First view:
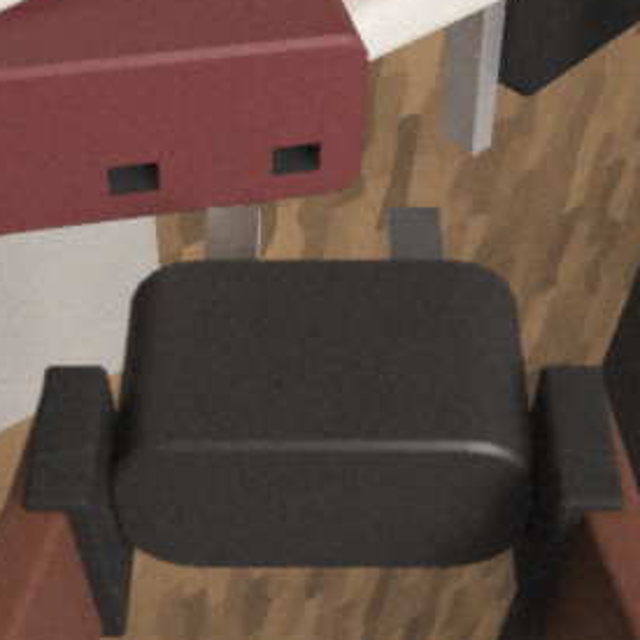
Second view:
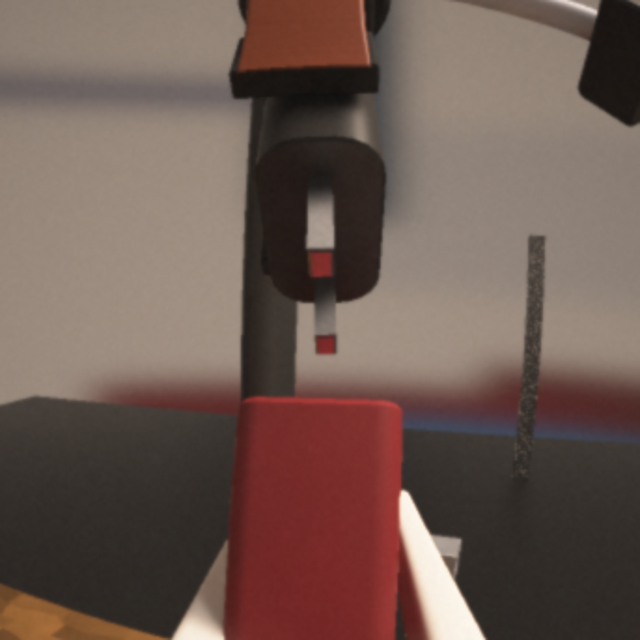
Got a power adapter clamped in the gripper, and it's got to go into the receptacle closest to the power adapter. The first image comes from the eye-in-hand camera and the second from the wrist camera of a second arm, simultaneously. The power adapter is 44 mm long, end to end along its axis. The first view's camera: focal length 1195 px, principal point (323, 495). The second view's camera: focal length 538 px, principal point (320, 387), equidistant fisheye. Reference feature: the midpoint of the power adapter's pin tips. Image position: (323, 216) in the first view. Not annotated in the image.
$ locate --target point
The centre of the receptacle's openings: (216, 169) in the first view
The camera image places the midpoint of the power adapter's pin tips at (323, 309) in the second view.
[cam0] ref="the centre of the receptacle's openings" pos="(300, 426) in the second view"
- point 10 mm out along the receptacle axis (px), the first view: (231, 215)
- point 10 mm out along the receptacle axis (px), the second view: (303, 372)
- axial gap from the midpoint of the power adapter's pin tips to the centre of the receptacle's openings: 18 mm
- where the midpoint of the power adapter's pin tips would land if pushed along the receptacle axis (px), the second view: (318, 414)
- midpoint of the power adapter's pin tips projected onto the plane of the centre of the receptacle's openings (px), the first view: (290, 133)
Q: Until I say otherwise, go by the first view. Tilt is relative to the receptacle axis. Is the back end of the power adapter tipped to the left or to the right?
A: left
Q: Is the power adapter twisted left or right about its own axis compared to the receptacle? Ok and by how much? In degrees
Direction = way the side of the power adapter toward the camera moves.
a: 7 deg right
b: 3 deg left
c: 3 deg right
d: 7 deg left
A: b
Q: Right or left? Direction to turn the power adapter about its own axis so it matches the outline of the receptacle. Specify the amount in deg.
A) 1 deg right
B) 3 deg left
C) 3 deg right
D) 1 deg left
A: C
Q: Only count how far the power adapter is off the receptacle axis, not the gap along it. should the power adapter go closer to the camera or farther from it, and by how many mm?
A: farther from the camera, 1 mm
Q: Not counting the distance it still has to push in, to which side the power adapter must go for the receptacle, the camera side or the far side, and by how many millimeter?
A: To the far side, 1 mm.
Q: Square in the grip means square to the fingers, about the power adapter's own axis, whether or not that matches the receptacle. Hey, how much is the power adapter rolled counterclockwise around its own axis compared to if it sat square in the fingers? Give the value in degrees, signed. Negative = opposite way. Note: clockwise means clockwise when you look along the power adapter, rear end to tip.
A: 0
